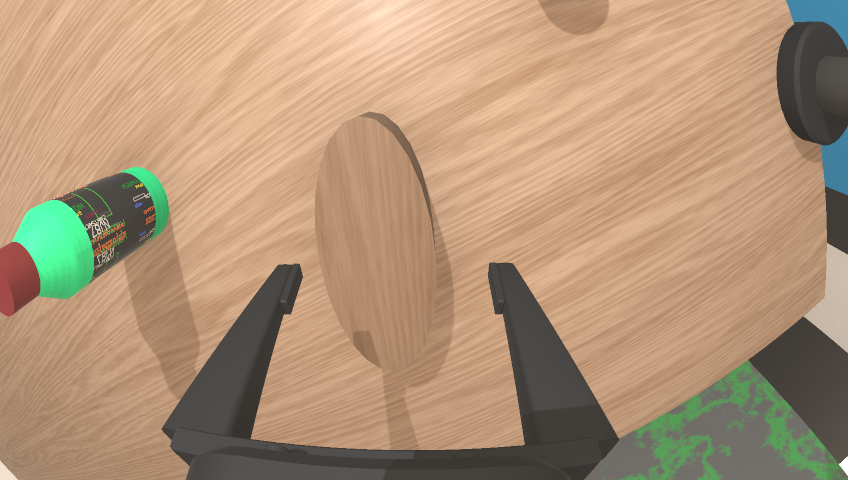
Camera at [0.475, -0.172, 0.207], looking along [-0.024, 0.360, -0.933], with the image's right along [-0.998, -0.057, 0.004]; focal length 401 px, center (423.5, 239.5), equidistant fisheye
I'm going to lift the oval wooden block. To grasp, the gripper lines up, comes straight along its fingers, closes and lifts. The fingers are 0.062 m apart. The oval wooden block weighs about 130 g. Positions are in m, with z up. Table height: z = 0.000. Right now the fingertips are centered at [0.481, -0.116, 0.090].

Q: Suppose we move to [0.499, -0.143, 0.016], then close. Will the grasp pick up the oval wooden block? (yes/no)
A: yes

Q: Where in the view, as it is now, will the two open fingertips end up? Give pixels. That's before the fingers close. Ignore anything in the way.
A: [307, 153] and [433, 149]
